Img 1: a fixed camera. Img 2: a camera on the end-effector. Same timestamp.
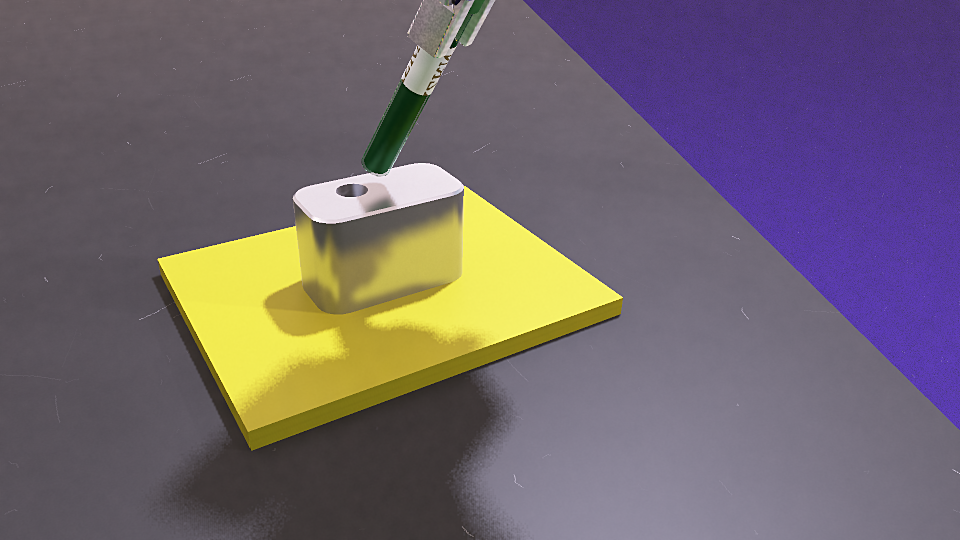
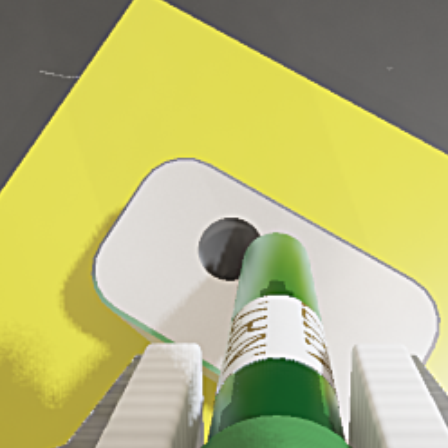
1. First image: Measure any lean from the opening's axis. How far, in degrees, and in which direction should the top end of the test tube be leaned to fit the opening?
23° to the left

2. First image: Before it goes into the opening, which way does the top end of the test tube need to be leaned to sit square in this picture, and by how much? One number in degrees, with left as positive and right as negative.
23°

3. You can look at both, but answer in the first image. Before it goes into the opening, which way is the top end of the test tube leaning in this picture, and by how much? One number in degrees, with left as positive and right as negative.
-23°

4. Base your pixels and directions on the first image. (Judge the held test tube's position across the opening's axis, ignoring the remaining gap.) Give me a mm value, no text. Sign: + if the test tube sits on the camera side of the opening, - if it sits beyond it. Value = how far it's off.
-5.0

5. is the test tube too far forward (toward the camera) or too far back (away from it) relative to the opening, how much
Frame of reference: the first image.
too far back, 5.0 mm

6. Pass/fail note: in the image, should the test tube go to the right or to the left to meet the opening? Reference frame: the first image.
To the left

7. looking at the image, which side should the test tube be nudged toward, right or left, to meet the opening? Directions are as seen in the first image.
left

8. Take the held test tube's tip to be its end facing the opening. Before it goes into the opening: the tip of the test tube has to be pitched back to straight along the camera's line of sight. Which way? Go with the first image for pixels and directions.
Toward the lens
